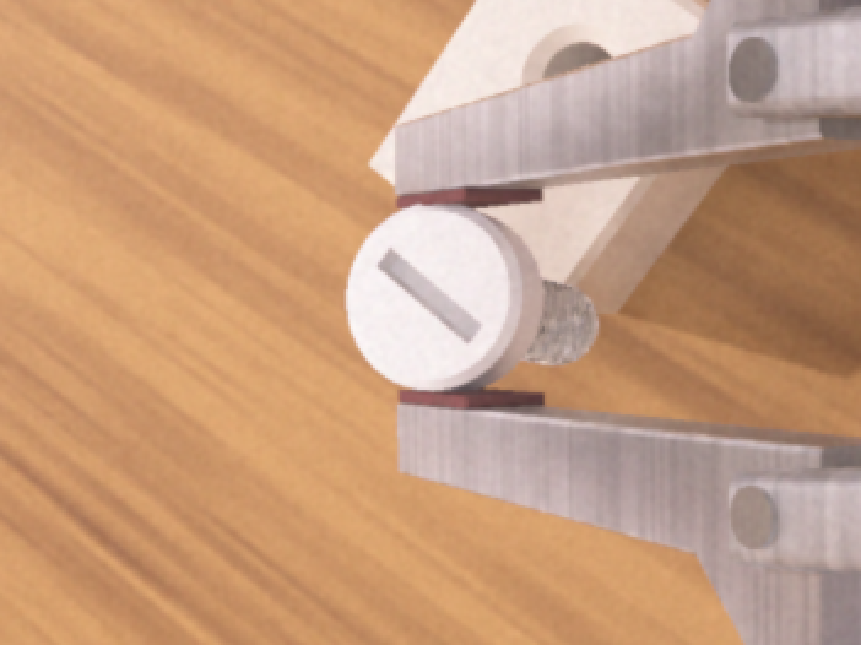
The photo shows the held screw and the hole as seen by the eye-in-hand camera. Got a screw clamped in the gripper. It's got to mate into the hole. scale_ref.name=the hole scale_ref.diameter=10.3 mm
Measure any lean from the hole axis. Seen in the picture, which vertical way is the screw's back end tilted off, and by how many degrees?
Up, 6°
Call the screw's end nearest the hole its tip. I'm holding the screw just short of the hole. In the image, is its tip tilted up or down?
Down
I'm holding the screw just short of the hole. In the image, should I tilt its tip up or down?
Up
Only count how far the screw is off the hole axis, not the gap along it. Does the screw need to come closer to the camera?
No.
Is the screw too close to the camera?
Yes.
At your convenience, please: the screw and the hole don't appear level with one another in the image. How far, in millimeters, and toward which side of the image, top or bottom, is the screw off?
Toward the bottom, 29.8 mm
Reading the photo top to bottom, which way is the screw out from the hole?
Toward the bottom
